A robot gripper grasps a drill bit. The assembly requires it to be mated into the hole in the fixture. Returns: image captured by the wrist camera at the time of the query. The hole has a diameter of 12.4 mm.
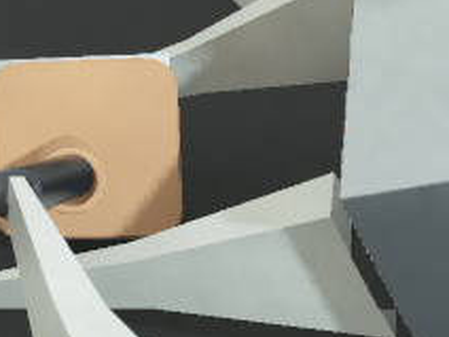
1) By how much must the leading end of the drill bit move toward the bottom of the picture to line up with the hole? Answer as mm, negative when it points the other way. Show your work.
Leading end at (74, 175), hole at (71, 181)
Gap along the axis ≈ 13.1 mm
Pushed straight in, it lands at (72, 169)
Its miss has a component of 12.6 px toward the top of the picture
Scale that way ≈ 4.1 px/mm
Offset = 12.6 / 4.1 = 3.1 mm
So: 3.1

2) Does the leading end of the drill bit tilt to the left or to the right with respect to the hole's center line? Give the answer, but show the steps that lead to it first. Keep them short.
Leading end at (74, 175)
30 mm back along its center line: (24, 189)
If it were straight, that would be at (78, 193)
The difference has a component of 54.5 px to the left
At about 5.0 px/mm, that's 54.5 / 5.0 = 10.9 mm
Its back end leans asin(10.9 / 30) = 21° that way, so its leading end points to the right
So: Right

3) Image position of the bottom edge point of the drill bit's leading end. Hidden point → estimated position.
(73, 193)

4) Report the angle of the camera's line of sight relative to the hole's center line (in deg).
7°
